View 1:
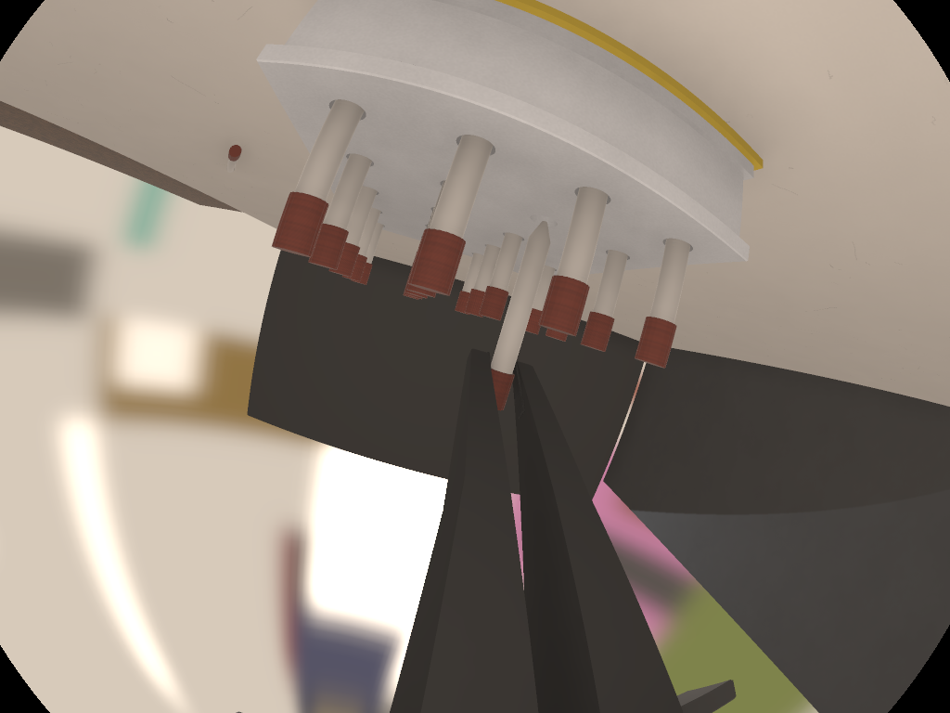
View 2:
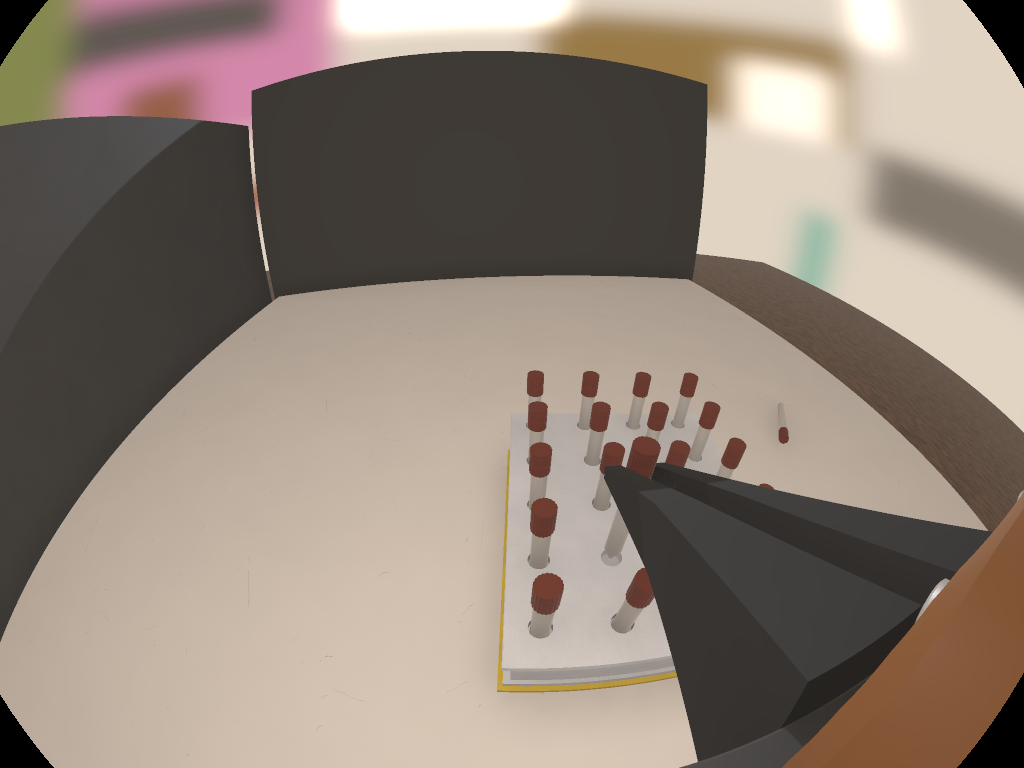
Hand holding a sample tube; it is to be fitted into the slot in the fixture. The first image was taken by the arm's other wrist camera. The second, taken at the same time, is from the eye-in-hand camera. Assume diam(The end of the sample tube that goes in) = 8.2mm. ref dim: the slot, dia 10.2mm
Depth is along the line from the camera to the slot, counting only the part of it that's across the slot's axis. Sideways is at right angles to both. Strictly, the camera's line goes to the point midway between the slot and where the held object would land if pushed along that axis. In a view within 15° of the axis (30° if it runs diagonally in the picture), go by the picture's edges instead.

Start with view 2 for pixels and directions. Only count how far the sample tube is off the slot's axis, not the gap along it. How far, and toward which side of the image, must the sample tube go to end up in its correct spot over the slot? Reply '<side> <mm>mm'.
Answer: right 0.8mm
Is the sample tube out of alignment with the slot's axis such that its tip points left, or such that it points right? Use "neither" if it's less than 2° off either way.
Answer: neither
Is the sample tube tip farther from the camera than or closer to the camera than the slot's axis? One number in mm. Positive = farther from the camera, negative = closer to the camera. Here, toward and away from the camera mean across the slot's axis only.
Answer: 0.0
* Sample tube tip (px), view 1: (544, 222)
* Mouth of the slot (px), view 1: (543, 220)
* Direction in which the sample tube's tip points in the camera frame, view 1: [0.29, -0.95, -0.09]
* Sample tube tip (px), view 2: (610, 556)
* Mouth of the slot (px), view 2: (611, 557)
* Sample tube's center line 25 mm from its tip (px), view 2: (621, 525)
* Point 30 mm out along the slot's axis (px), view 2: (625, 518)
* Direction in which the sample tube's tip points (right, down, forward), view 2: [0.01, 0.86, 0.51]
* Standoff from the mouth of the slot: 0.2 mm
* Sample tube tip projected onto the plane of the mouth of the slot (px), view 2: (610, 556)
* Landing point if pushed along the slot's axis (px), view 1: (544, 221)
